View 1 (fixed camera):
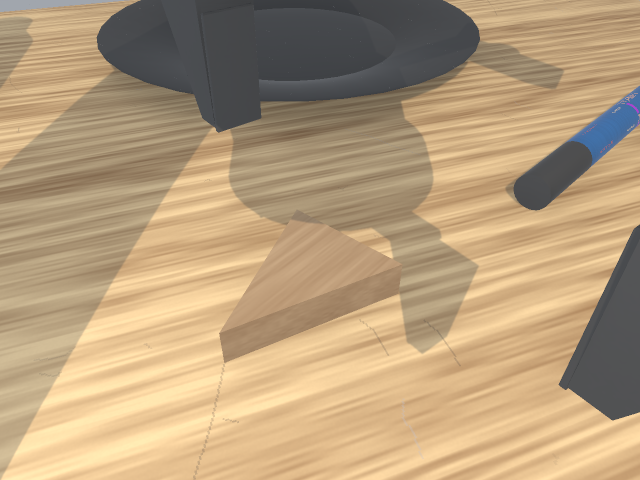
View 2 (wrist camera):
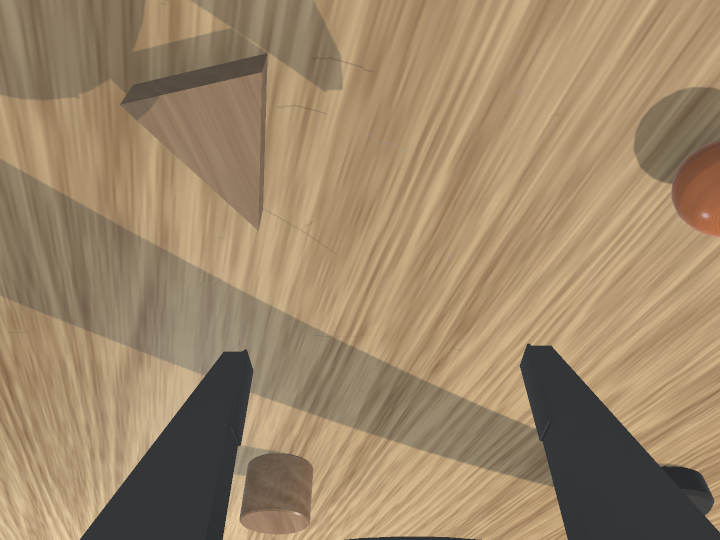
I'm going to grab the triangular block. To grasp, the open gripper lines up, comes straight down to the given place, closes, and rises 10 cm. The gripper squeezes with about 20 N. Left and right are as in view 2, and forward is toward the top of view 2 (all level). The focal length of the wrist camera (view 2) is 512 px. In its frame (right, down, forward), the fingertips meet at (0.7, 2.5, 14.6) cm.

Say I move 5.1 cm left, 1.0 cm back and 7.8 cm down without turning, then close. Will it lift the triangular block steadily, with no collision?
Yes.

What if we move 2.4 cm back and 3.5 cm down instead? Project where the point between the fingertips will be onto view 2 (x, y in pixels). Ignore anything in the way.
(379, 315)

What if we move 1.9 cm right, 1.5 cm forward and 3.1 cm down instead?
(447, 244)
